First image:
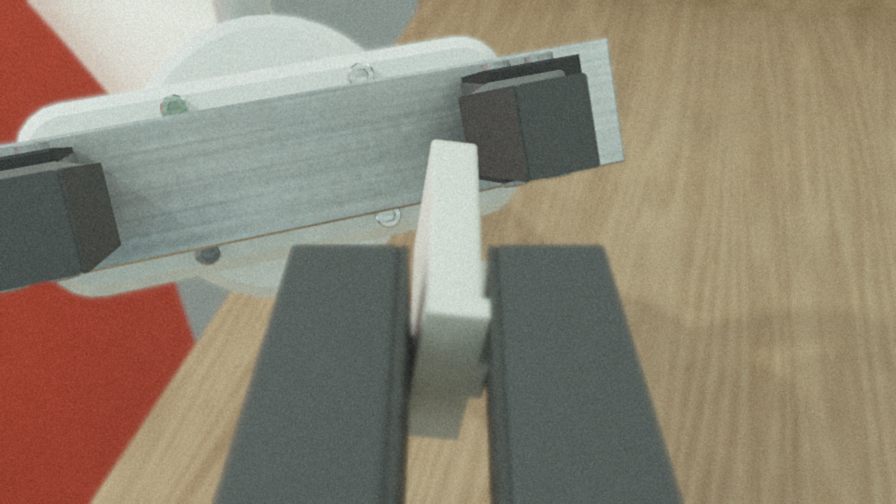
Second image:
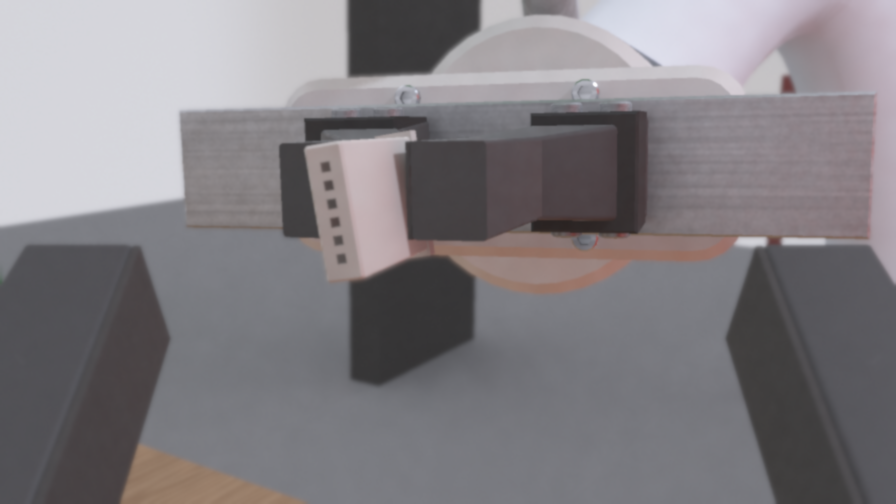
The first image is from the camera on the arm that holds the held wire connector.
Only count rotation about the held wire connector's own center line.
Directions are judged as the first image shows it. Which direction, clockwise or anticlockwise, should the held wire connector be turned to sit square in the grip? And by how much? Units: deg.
anticlockwise, 8 degrees
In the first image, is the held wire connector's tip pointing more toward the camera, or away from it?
away
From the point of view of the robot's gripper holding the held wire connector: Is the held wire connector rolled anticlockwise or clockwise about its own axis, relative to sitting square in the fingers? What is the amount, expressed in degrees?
clockwise, 8 degrees
